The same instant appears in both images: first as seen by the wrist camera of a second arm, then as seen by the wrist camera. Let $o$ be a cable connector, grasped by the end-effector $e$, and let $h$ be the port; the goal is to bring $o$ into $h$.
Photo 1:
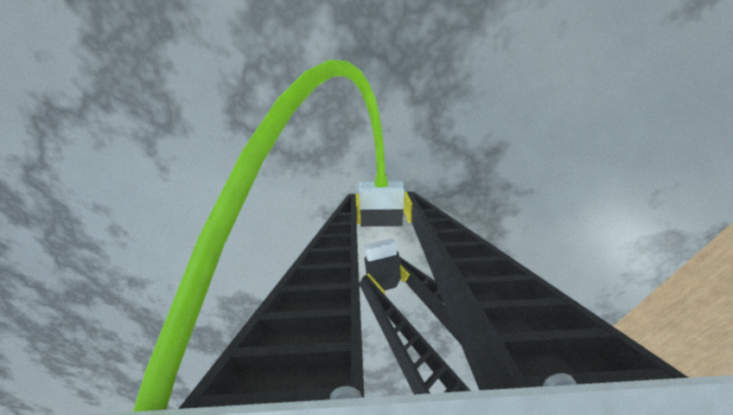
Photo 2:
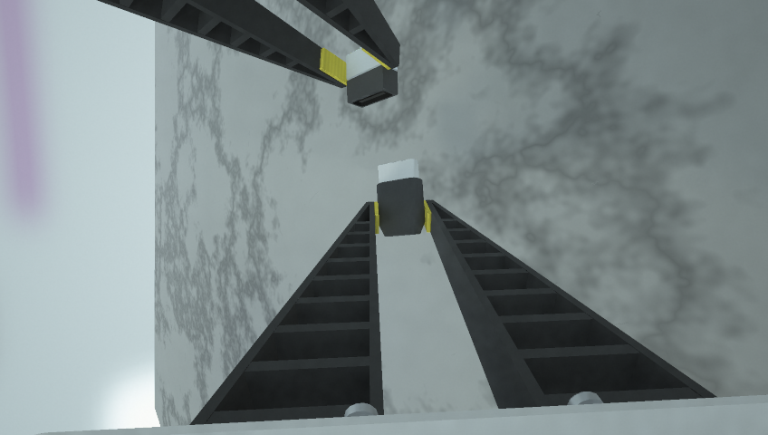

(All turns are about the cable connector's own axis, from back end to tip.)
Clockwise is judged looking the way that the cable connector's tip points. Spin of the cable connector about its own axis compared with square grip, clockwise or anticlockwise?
Anticlockwise

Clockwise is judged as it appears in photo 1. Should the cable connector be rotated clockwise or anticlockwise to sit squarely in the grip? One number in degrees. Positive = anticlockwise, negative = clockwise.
+29.4

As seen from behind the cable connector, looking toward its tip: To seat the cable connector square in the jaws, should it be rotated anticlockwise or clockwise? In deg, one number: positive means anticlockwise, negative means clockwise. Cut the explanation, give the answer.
-29.4

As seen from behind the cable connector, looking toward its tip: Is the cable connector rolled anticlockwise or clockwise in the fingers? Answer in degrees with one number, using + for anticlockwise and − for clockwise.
+29.4
